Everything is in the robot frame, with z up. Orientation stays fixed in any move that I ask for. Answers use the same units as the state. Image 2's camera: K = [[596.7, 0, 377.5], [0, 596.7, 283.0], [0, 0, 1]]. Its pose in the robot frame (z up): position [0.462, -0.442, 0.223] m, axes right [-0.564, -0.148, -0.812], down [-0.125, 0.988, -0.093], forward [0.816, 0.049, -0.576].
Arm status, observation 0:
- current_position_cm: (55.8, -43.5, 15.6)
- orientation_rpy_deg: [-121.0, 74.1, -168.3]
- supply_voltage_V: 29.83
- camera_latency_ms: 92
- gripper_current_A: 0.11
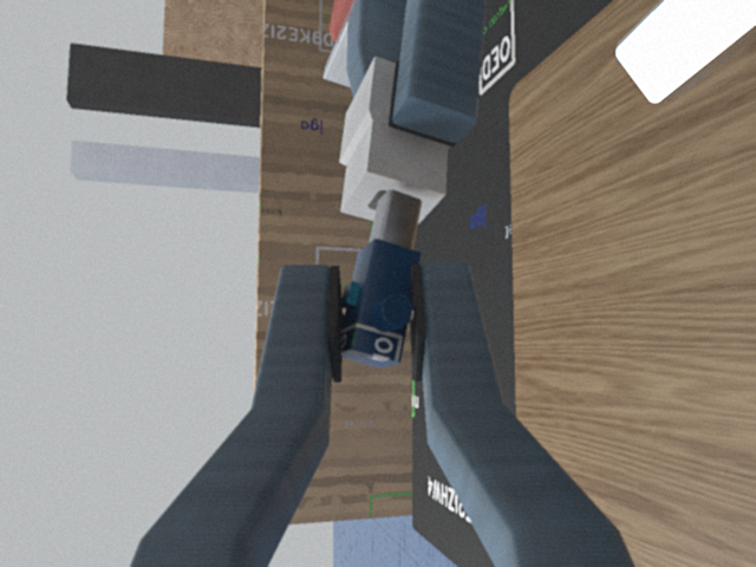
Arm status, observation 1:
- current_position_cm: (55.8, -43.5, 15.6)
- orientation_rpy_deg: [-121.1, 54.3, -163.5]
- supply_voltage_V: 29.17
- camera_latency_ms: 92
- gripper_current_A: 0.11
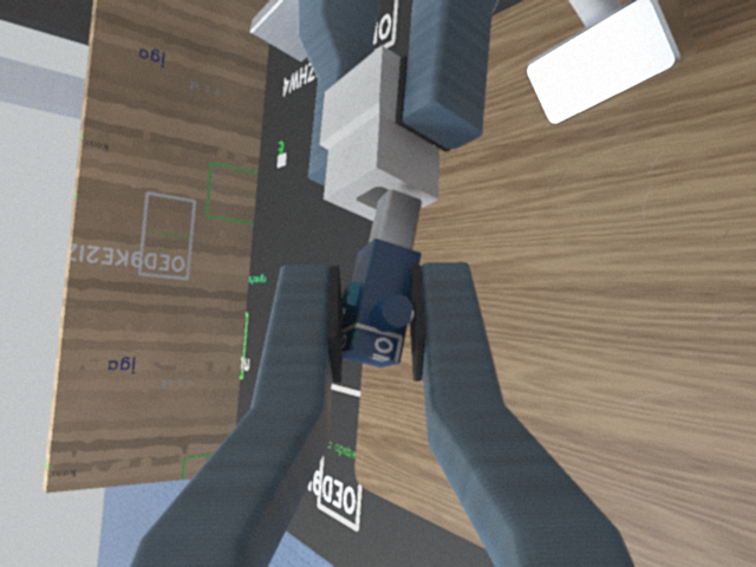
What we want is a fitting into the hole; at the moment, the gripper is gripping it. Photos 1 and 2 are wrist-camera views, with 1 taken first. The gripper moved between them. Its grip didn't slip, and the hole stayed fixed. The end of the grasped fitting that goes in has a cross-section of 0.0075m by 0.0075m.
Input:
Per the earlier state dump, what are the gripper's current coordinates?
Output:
(55.8, -43.5, 15.6)
